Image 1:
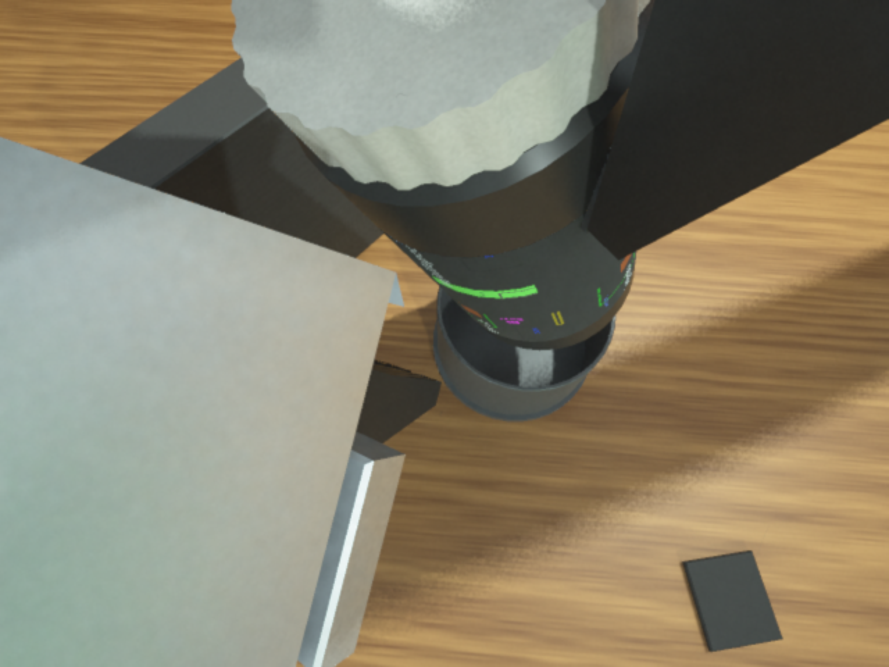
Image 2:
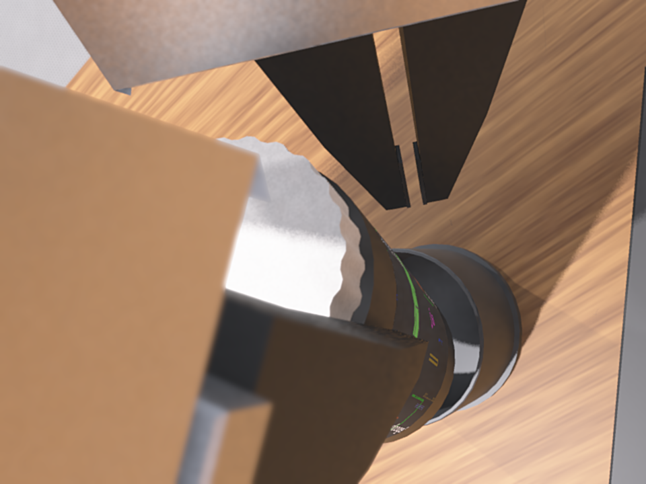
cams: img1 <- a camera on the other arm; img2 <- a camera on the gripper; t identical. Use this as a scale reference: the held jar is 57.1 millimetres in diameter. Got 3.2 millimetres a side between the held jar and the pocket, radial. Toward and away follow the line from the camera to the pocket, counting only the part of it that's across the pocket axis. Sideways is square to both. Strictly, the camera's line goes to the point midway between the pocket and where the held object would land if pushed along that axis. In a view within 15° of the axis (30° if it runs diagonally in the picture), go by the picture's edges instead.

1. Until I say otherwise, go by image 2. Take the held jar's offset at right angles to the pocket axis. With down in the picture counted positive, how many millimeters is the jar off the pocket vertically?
5.1 mm
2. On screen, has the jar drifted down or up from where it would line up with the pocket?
Down
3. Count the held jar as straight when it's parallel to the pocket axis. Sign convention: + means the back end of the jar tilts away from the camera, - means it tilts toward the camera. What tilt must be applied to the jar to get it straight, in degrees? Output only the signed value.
+16
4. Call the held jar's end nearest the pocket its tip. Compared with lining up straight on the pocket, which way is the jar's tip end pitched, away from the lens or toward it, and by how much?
Away from the lens, 16°
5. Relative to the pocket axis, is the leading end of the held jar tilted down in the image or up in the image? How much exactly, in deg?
down, 14°
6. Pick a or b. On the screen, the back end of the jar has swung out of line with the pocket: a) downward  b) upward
b
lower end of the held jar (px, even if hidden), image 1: (543, 268)
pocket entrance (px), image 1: (526, 303)
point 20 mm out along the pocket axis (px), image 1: (536, 277)
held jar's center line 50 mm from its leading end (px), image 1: (515, 195)
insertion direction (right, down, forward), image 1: [-0.01, 0.37, 0.93]
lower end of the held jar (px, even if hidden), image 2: (373, 358)
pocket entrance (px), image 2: (396, 337)
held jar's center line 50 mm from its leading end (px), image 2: (324, 329)
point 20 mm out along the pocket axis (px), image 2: (371, 343)
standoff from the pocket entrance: 18.7 mm
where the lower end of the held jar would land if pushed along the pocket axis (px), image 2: (396, 351)
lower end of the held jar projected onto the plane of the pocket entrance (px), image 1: (534, 293)
